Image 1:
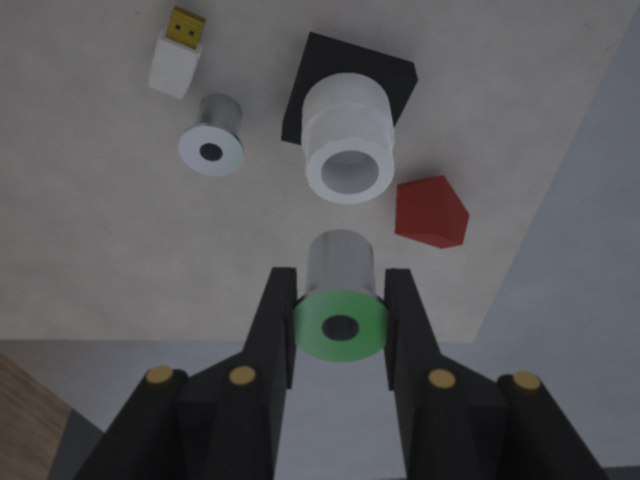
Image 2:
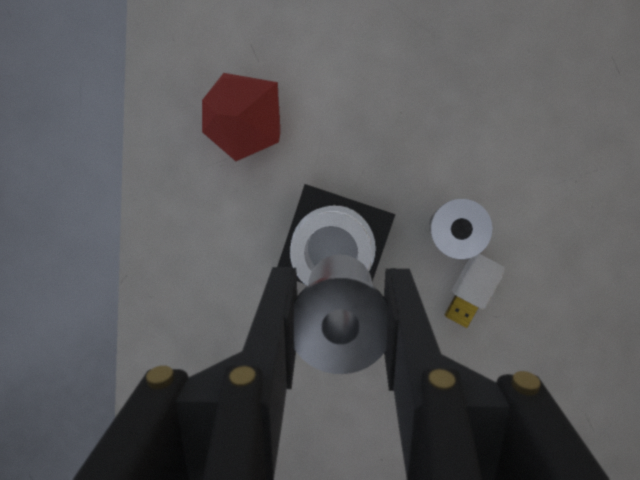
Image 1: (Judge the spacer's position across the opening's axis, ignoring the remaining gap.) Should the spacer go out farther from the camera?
Yes
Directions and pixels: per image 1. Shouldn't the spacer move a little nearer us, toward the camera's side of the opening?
No
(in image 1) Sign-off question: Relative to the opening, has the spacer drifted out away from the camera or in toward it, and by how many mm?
In toward the camera, 5 mm
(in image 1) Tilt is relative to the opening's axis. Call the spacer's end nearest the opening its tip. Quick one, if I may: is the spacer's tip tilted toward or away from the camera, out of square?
Away
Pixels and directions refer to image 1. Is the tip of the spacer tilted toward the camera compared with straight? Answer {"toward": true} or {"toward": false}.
{"toward": false}
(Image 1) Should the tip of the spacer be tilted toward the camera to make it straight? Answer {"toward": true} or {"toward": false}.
{"toward": true}
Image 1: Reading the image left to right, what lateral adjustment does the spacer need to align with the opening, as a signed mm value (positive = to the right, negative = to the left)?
+4 mm
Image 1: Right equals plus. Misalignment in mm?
-4 mm
